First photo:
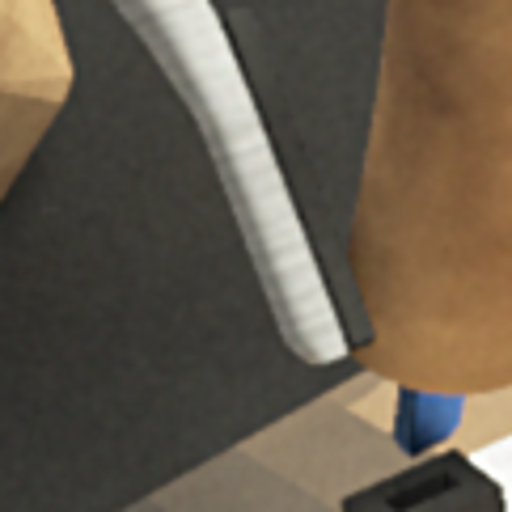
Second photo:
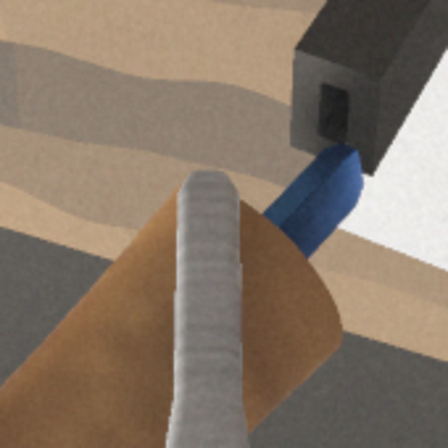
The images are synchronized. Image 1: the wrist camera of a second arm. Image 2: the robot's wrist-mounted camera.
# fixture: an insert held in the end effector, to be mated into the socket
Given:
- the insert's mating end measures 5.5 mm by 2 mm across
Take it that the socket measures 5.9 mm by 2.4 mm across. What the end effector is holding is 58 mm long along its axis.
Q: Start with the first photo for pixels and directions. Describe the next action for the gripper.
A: Swing the insert's tail end 13° left and 9° to the far side, pivoting on its tip. Turn it 10° clockwise, as seen from its tail end. Move the insert 0.7 mm left and 3.4 mm to the near side. Then push it straight in.
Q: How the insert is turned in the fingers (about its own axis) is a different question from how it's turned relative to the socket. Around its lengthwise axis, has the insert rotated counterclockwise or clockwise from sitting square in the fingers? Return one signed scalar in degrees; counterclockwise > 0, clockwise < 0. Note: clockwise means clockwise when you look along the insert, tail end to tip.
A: +9
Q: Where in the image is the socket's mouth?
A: (422, 492)
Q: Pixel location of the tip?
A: (424, 444)
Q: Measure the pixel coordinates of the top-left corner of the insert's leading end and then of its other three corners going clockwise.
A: (398, 448), (436, 429), (449, 439), (411, 459)
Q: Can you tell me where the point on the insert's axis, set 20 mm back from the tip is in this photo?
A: (456, 236)
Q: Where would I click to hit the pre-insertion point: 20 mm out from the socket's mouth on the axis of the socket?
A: (387, 265)
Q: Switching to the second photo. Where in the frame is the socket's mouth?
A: (333, 114)
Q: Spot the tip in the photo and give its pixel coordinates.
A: (353, 164)
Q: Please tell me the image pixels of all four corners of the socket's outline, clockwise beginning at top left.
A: (320, 81), (350, 91), (346, 146), (317, 135)
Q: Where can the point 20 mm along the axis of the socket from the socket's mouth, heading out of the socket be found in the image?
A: (215, 300)
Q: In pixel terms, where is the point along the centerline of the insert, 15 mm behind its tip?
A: (226, 298)
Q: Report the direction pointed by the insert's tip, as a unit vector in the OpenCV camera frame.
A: [0.69, -0.55, 0.47]
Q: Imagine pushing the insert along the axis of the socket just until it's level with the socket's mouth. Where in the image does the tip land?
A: (364, 146)
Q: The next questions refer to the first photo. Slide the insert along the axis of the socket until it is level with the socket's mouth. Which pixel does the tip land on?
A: (427, 466)
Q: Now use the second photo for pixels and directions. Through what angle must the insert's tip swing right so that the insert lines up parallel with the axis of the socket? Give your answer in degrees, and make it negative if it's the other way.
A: -10
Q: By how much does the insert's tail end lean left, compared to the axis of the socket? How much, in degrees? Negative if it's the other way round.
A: +10
